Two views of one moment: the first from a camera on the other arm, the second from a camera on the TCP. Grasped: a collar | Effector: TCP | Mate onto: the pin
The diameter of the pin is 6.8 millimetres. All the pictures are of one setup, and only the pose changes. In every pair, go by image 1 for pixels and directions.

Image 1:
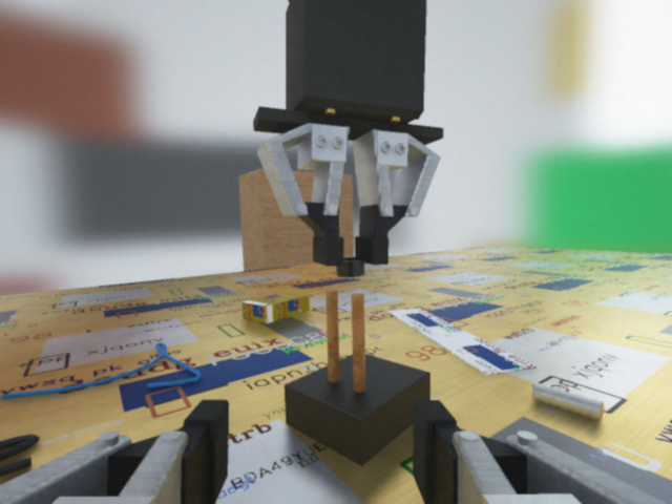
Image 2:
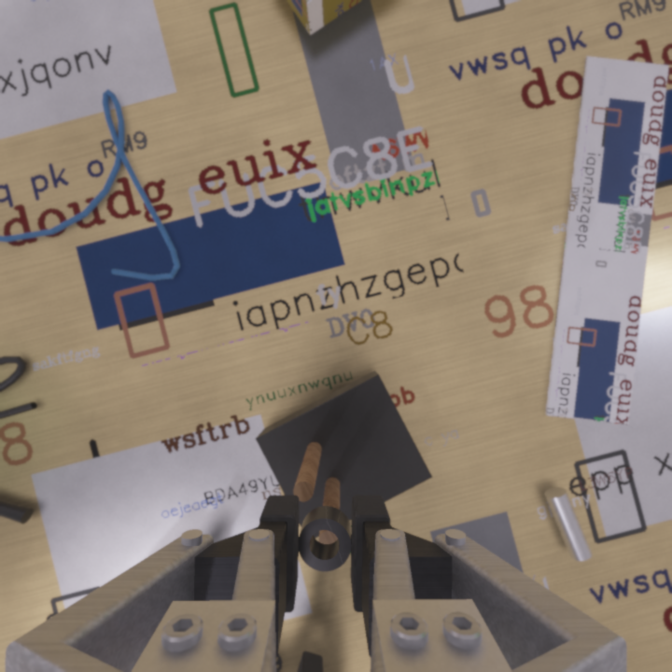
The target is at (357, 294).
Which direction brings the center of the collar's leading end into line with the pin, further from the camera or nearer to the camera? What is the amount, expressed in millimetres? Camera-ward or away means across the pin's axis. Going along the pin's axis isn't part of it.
7.2 mm nearer
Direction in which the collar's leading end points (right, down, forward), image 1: [0.05, 0.99, 0.13]
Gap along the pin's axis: 9.5 mm

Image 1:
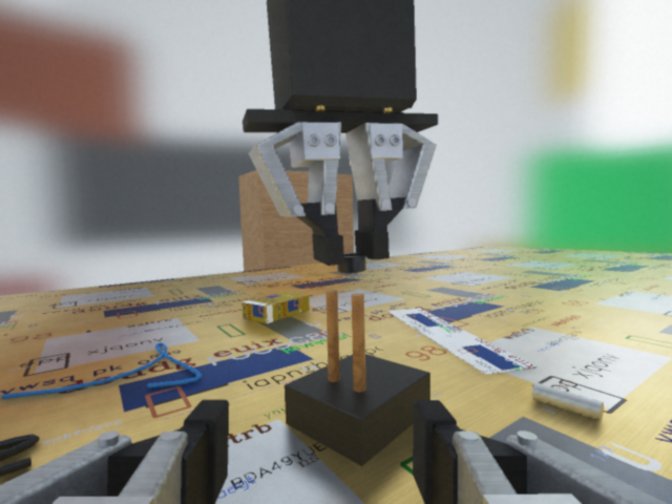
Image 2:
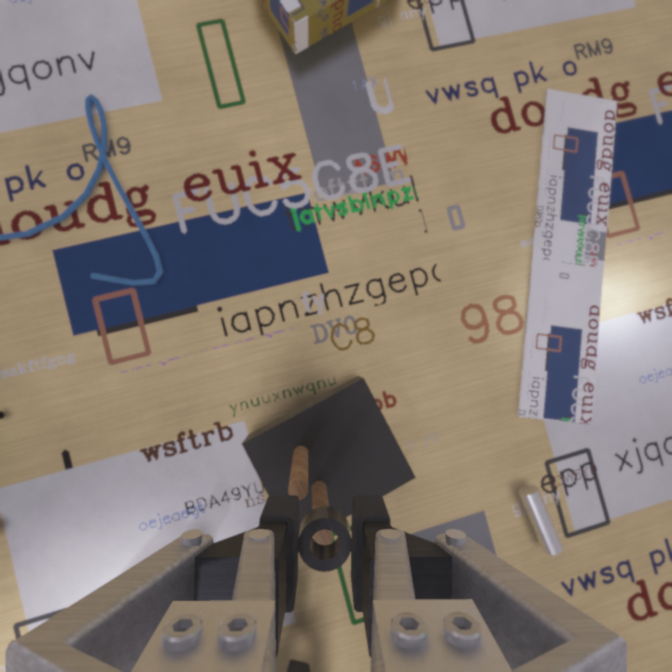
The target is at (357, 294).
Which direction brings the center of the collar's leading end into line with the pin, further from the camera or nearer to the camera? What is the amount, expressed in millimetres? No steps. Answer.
7.0 mm nearer
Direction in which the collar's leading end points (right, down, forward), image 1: [0.06, 0.99, 0.14]
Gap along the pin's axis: 11.8 mm
